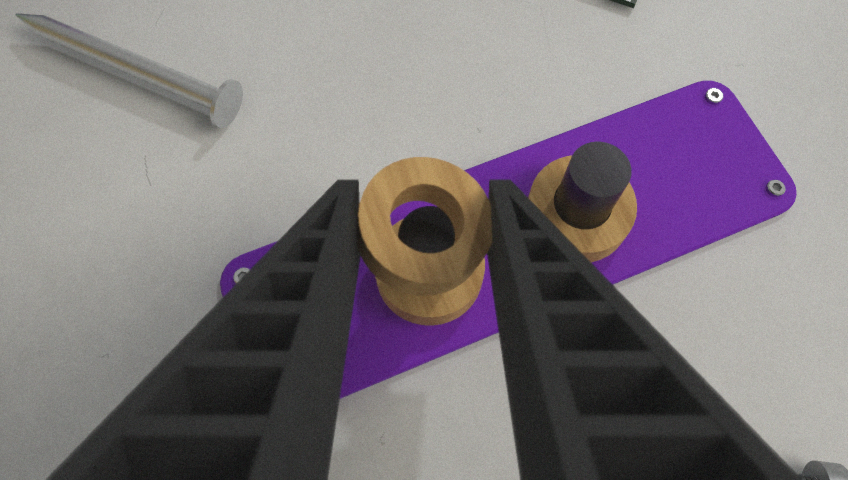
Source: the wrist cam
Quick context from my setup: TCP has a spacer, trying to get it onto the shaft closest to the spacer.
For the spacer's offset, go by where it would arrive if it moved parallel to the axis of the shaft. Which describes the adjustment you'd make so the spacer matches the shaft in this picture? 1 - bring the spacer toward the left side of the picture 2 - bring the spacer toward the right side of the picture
2

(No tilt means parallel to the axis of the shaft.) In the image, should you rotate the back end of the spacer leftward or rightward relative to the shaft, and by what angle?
Leftward, 10.5°

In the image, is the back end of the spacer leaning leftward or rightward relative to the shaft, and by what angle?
Rightward, 10.5°

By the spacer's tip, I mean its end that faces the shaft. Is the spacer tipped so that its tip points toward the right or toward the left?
Its tip points toward the left.

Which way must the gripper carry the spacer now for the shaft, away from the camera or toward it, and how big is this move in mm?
Away from the camera, 2.4 mm.

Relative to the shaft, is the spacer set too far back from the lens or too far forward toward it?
Too far forward toward the lens, 2.4 mm.

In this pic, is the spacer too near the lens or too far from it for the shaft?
Too near
